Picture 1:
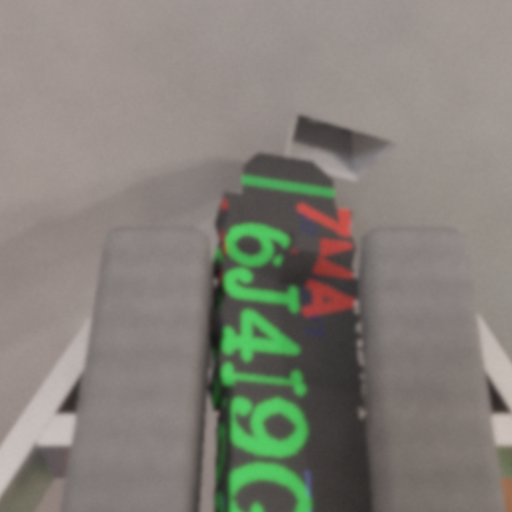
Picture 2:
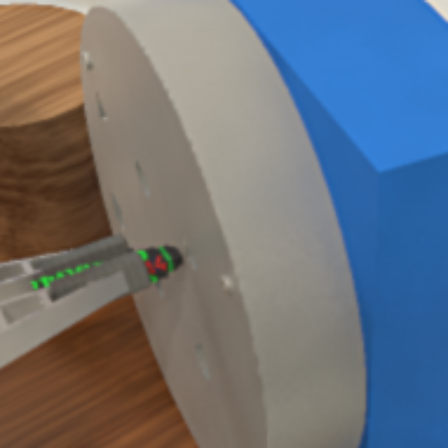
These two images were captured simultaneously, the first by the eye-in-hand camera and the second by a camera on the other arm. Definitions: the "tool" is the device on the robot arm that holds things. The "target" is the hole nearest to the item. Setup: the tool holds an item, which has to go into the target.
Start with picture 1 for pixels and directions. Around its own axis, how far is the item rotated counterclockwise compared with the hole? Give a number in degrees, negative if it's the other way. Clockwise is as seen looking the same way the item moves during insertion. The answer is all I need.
9

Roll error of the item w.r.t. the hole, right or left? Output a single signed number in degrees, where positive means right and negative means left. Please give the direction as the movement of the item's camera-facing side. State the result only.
-9
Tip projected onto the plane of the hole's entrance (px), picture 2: (186, 254)
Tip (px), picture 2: (180, 255)
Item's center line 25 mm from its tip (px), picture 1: (290, 471)
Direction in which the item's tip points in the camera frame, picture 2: [0.89, -0.31, 0.33]
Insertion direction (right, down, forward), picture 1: [-0.03, -0.70, 0.71]
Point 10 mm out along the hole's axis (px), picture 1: (342, 249)
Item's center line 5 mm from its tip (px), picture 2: (161, 261)
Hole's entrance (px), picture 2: (191, 257)
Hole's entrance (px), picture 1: (333, 150)
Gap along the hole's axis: 1.4 mm

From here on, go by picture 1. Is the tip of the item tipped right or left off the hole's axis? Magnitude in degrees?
0°
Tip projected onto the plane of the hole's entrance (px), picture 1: (281, 153)
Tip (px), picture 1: (281, 166)
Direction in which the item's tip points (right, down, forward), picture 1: [-0.03, -0.70, 0.71]
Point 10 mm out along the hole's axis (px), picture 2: (152, 269)

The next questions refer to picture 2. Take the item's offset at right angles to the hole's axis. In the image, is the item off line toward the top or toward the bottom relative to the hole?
Toward the top

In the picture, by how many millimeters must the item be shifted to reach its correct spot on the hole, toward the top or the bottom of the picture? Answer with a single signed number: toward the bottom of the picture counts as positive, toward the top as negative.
+1.2 mm
